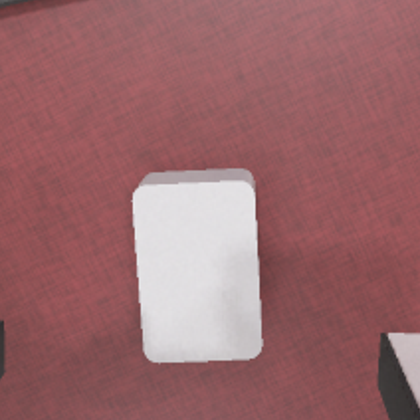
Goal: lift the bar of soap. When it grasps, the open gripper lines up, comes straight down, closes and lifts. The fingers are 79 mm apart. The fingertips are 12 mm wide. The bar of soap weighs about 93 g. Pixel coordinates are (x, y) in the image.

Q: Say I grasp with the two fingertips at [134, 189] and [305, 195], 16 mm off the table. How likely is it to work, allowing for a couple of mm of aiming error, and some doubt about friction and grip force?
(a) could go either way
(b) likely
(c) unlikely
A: a
